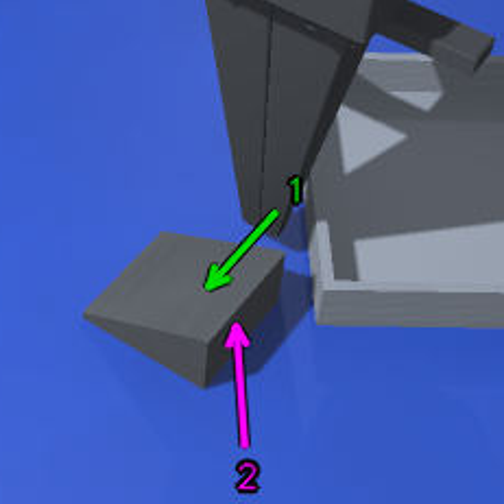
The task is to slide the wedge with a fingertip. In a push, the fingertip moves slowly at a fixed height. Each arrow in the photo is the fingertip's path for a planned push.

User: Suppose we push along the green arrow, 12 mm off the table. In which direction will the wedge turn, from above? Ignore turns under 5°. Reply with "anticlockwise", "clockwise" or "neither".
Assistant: neither
